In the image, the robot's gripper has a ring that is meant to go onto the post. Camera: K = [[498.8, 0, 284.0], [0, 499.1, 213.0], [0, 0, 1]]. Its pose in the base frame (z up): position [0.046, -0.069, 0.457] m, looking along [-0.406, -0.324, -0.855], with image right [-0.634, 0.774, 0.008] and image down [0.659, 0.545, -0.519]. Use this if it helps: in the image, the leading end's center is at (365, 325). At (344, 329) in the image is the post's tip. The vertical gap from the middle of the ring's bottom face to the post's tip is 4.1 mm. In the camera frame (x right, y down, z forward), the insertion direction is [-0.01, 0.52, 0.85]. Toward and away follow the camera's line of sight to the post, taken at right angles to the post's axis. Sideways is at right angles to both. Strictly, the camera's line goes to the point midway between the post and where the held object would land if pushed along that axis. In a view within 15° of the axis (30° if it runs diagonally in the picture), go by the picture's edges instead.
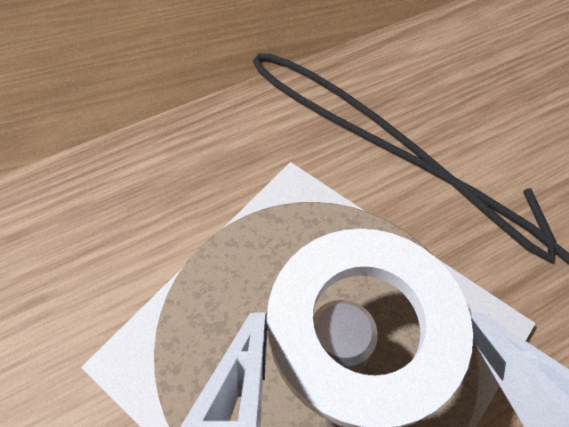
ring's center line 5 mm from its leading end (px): (368, 319)
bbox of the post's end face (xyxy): [316, 303, 371, 357]
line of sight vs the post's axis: 19.5°
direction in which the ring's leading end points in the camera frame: [-0.01, 0.52, 0.85]
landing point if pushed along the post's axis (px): (363, 330)
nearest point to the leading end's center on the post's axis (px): (345, 325)
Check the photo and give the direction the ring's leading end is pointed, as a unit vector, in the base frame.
[0.00, 0.00, -1.00]
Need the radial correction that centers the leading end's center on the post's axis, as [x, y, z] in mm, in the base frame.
[3.5, -4.5, 0.0]
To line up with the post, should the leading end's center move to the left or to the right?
left
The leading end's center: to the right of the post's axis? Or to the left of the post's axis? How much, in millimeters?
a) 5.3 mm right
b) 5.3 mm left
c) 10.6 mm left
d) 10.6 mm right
a
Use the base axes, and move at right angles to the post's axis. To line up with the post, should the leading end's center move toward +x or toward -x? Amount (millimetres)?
+x, 3.5 mm
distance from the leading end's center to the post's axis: 5.7 mm
